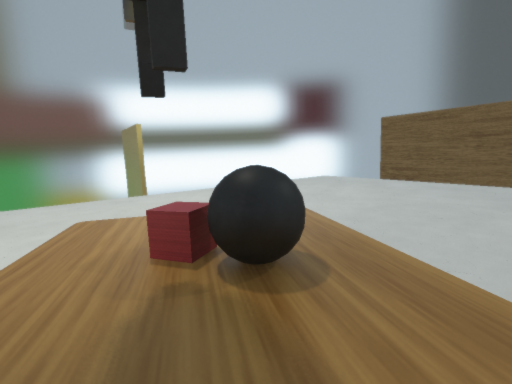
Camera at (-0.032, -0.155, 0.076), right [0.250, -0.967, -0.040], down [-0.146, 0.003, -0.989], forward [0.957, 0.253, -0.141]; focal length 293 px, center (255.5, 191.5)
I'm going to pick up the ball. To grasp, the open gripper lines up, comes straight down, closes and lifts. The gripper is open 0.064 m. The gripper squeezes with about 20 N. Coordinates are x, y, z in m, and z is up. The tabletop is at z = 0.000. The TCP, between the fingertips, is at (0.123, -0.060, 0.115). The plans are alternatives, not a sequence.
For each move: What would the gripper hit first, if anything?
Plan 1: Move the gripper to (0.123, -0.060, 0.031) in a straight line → The cube
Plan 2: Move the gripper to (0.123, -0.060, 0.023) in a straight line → The cube
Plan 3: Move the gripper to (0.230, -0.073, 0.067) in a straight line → Nothing
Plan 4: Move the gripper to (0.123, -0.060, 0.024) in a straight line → The cube
